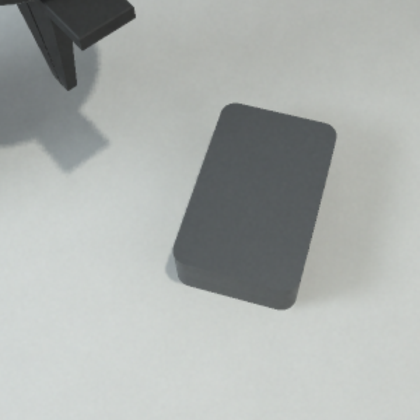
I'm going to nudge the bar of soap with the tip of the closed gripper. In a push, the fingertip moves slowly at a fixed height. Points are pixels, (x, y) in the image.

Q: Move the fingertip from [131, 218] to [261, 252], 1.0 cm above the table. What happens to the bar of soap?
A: It slides, and turns counterclockwise by about 40° (seen from above).
